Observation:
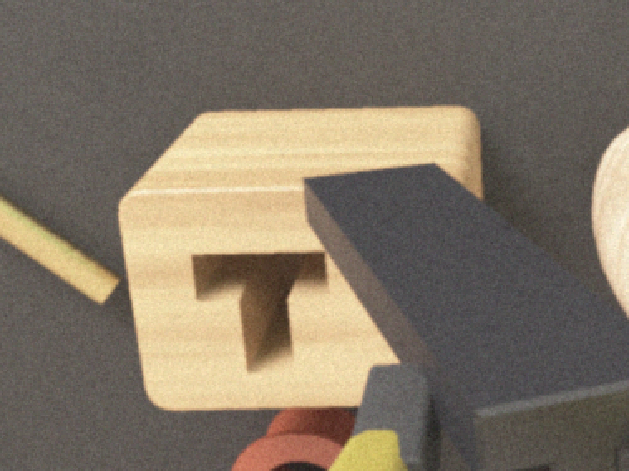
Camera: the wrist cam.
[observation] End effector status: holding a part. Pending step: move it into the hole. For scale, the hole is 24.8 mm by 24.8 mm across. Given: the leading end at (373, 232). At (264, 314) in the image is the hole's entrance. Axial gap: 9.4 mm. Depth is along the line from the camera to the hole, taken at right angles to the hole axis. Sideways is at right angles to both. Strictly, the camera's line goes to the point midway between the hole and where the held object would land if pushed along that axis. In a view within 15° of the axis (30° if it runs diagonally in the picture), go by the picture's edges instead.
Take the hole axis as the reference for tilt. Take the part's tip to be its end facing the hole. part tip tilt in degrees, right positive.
-17
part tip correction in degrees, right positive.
17
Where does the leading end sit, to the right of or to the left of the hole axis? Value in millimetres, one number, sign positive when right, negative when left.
12.6
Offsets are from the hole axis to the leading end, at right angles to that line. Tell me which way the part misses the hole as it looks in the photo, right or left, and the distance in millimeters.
Right, 12.6 millimeters
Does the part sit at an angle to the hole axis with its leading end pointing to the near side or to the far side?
Far side
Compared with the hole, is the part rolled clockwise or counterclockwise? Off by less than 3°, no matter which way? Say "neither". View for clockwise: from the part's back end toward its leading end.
neither
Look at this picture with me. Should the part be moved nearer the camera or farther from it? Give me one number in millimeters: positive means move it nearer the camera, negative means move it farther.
-27.3 mm
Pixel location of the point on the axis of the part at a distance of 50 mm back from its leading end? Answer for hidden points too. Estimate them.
(456, 333)
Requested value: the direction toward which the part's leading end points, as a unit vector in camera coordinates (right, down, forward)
[-0.35, -0.27, 0.90]
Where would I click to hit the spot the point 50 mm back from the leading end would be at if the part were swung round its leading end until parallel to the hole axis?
(330, 366)
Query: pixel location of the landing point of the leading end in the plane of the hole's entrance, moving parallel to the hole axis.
(379, 213)
